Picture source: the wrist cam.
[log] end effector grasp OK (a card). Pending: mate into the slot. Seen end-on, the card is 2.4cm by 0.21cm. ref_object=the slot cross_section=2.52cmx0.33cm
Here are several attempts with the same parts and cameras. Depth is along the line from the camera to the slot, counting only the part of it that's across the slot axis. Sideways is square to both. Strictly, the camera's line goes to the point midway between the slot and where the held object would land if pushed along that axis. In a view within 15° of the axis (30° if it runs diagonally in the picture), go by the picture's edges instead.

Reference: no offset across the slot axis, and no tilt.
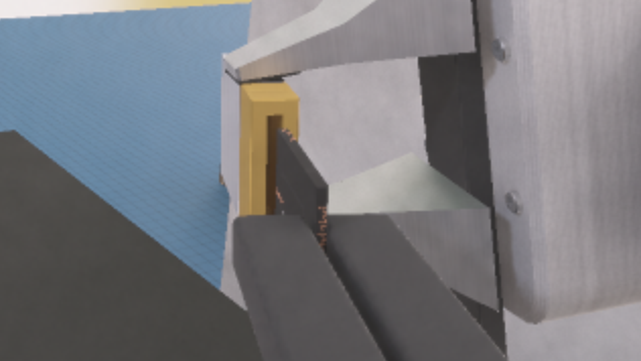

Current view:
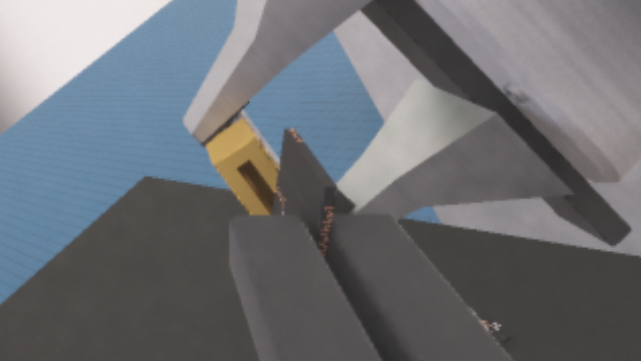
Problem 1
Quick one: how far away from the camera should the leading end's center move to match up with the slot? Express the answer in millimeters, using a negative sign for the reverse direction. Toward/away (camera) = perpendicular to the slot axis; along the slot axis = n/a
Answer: 5.2
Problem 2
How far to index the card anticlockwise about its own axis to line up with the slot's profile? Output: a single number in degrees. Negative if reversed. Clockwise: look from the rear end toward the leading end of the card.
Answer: 42
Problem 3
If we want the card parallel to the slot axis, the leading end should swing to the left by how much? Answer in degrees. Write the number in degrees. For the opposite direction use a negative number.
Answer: 0
